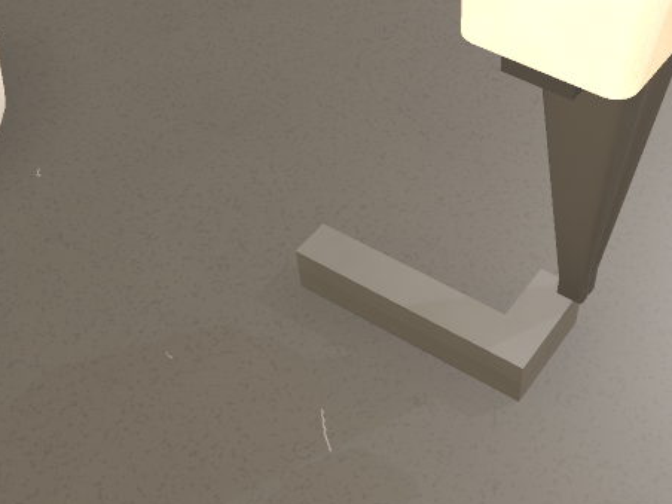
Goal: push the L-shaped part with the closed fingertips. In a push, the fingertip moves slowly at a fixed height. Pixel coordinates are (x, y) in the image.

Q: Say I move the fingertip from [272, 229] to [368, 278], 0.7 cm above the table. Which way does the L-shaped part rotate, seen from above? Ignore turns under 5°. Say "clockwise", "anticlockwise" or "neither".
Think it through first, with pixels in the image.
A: In the image, it goes mostly right.
The center of mass is at [443, 311]. Projected to the push's height, it's at [443, 316].
The push's line passes through the center of mass.
Pushing right, through the center of mass, slides it with almost no turn.
Answer: neither
